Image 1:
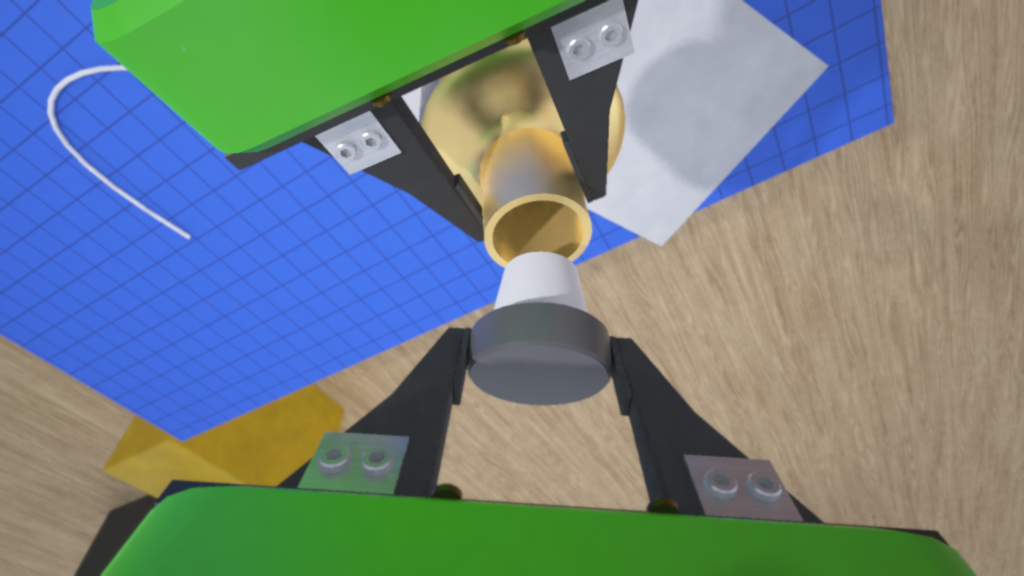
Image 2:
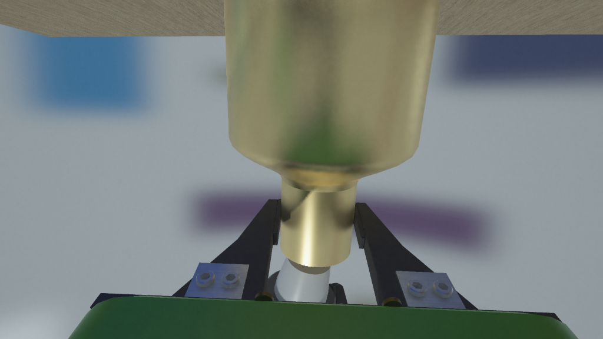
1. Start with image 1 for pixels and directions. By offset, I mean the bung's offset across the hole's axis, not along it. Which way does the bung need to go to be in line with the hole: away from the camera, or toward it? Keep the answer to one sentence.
It needs to go toward the camera.
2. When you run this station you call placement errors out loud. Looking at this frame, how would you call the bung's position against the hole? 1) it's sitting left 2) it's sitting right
1
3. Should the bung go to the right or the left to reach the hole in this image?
The right
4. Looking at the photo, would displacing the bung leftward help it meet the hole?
No
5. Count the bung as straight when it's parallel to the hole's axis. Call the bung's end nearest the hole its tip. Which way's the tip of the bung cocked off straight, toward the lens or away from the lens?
Toward
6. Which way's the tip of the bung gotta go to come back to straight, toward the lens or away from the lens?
Away
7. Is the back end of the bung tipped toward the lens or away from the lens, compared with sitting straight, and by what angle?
Away from the lens, 6°
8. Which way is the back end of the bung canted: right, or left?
It's canted left.
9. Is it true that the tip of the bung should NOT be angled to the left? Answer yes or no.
no
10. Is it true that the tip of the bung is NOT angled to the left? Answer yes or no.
yes
